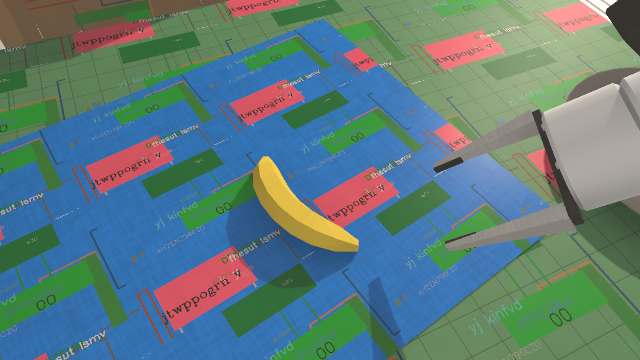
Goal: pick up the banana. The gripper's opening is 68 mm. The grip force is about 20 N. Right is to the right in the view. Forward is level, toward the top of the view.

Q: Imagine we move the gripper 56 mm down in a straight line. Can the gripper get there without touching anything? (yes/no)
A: no
